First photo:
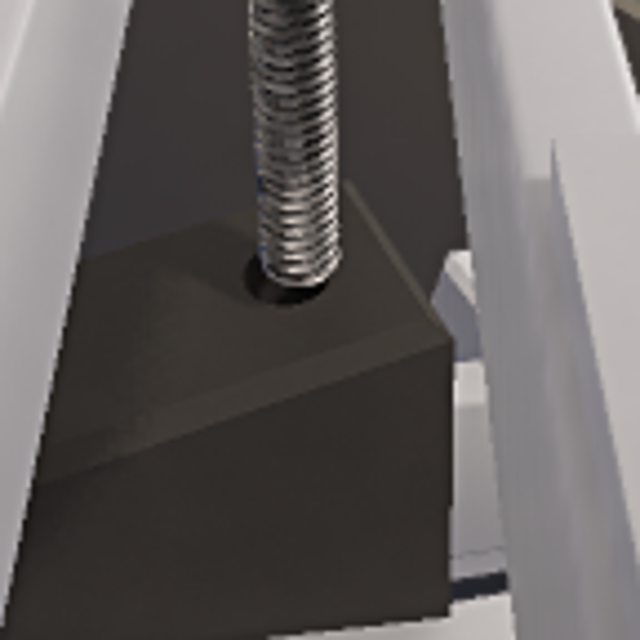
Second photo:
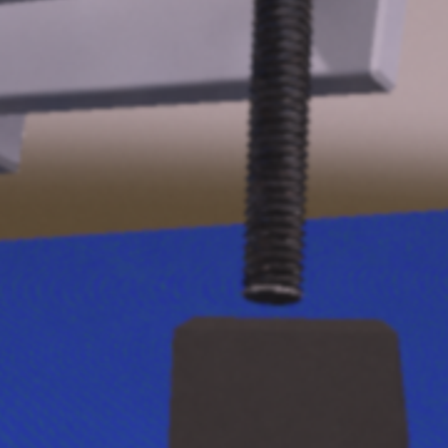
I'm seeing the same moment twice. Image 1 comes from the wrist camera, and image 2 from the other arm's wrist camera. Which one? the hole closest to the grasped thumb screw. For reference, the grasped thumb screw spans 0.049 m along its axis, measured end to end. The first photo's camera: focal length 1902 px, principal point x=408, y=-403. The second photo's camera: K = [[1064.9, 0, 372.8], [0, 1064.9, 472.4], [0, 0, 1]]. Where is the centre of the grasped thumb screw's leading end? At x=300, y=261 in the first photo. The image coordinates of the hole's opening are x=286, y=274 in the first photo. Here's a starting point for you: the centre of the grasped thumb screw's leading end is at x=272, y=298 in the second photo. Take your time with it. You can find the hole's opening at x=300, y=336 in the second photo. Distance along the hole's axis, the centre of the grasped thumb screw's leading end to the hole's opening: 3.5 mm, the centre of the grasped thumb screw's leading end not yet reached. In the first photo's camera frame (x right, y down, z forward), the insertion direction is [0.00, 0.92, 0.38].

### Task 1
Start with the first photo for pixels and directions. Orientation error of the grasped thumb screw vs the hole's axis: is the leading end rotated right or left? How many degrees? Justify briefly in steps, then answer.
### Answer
Leading end at x=300, y=261
20 mm back along its center line: x=292, y=31
If it were straight, that would be at x=295, y=30
The difference has a component of 2.8 px left
At about 14.47 px/mm, that's 2.8 / 14.47 = 0.2 mm
Its tail end leans asin(0.2 / 20) = 1° that way, so its leading end points right
Answer: 1 degree right

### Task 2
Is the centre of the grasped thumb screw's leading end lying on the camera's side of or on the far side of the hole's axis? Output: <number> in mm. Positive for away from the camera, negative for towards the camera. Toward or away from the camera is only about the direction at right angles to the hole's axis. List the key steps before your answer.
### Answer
The first photo: leading end at x=300, y=261, hole at x=286, y=274
The second photo: leading end at x=272, y=298, hole at x=300, y=336
Let g be the gap along the axis, d the offset away from the first photo's camera, and s the offset to the right in the first photo
s ≈ 1.0 mm
In the first photo it looks 0.9 mm out along the axis: 0.75 g + 0.67 d = 0.9
In the second photo it looks -2.8 mm across the axis (right is positive): 0.88 d - 0.47 s = -2.8
Solving: g = 3.6 mm, d = -2.6 mm
Answer: -2.6
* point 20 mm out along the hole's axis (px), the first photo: x=280, y=50
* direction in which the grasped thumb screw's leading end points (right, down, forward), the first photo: [0.01, 0.92, 0.38]
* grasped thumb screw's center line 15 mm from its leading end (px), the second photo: x=278, y=144
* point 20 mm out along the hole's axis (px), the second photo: x=307, y=128
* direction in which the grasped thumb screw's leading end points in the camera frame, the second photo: [-0.03, 1.00, -0.08]
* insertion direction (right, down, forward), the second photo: [-0.03, 1.00, -0.07]
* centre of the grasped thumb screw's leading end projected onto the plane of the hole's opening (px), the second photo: x=270, y=335
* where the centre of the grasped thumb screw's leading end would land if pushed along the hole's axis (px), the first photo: x=301, y=298
